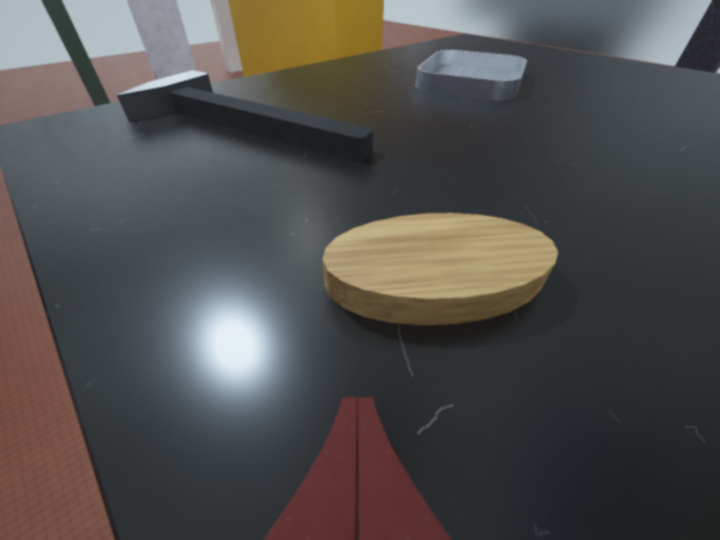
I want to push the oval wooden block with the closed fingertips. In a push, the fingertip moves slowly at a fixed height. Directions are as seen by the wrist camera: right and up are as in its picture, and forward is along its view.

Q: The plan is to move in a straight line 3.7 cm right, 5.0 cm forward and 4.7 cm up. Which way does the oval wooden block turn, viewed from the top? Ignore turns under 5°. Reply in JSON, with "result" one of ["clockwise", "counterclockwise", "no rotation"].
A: {"result": "no rotation"}

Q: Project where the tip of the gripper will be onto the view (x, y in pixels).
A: [427, 281]

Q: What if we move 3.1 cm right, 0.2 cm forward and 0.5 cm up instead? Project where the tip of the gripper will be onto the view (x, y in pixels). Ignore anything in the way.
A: [437, 393]

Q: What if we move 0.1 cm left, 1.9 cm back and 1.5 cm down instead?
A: [355, 479]

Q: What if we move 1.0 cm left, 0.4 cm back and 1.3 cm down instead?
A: [330, 448]
